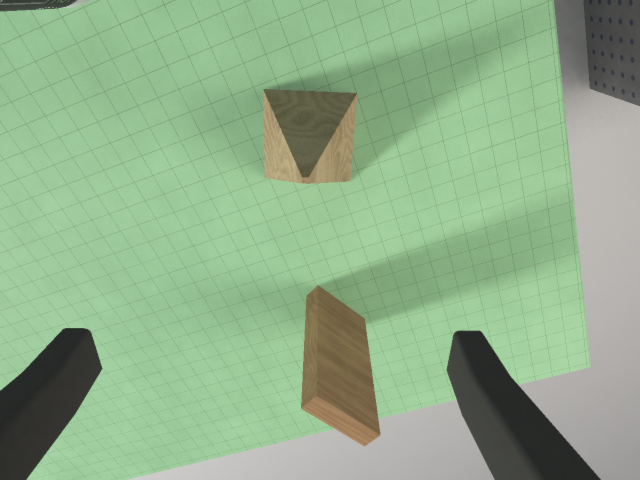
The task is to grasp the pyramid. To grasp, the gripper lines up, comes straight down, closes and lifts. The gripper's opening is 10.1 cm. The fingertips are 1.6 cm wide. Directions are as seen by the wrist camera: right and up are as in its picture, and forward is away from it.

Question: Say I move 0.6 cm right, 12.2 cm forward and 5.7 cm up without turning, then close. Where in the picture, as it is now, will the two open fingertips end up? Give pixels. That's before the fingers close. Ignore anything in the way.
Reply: [216, 195] and [397, 196]

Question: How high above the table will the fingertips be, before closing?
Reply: 5.8 cm

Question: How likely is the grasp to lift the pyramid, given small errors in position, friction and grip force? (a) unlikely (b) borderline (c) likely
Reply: a
